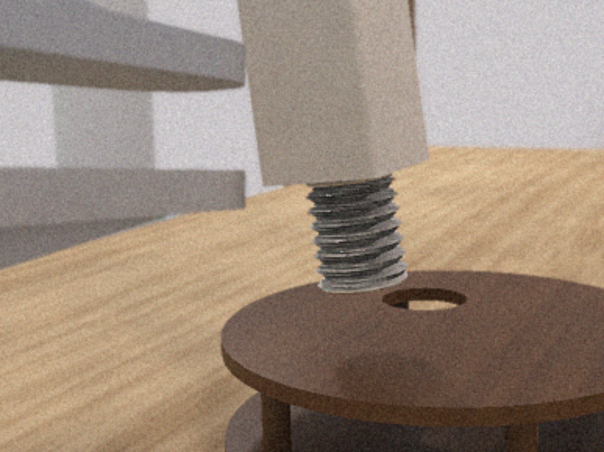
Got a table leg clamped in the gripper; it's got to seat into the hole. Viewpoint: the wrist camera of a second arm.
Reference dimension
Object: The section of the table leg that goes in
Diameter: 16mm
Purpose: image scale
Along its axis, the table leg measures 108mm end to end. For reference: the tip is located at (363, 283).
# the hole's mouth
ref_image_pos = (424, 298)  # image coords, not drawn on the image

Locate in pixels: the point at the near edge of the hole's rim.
(426, 310)
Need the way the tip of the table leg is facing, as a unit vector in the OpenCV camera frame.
[0.13, 0.98, 0.11]
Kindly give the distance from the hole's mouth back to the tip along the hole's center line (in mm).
10.4 mm
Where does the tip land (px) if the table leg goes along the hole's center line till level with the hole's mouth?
(364, 341)
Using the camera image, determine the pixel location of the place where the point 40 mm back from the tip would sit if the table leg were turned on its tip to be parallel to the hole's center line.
(359, 49)
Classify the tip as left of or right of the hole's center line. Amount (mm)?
left, 11.3 mm
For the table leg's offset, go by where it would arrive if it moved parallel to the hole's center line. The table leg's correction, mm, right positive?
11.3 mm
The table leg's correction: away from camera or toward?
Away from the camera.
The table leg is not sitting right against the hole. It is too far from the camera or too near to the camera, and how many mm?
Too near to the camera, by 28.0 mm.
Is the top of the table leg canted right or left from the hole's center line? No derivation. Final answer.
left
